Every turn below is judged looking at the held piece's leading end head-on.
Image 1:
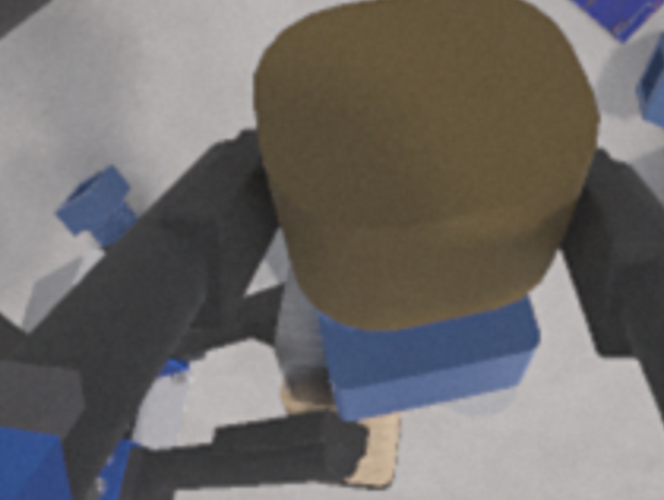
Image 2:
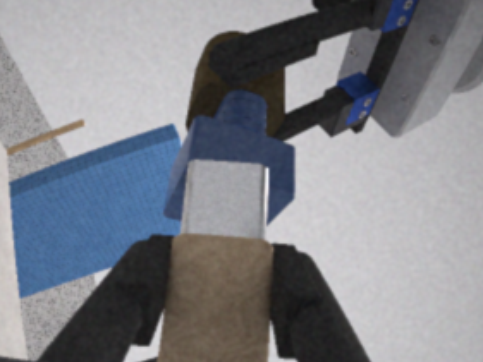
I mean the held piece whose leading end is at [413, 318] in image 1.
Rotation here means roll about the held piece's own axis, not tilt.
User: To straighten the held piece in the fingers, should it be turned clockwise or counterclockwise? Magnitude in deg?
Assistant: counterclockwise, 16.4 degrees
